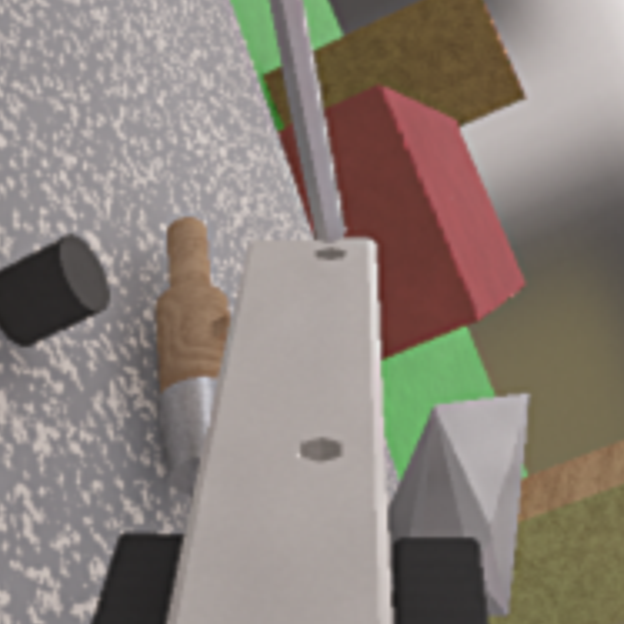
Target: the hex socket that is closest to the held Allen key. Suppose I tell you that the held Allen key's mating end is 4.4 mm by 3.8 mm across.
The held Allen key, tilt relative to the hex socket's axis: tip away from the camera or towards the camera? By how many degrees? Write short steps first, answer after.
If it were straight, the held Allen key would be seen about 69° from end-on
It's seen about 59° from end-on
Its rear end leans 69 - 59 = 10° towards the camera, so its tip points away from the camera
=> 10 degrees away
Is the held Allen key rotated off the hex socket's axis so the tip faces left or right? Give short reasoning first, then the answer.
Tip at [330, 236]
30 mm back along its center line: [292, 36]
If it were straight, that would be at [329, 21]
The difference has a component of 36.2 px left
At about 7.89 px/mm, that's 36.2 / 7.89 = 4.6 mm
Its rear end leans asin(4.6 / 30) = 9° that way, so its tip points right
=> Right
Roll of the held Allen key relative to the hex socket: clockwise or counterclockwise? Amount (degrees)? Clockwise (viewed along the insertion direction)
Can't tell exactly from this view: probably between 17 degrees clockwise and 32 degrees counterclockwise. A closer look or another angle would help.
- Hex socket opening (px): [330, 253]
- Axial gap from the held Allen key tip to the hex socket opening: 2.6 mm
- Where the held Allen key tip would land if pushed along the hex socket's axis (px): [331, 253]
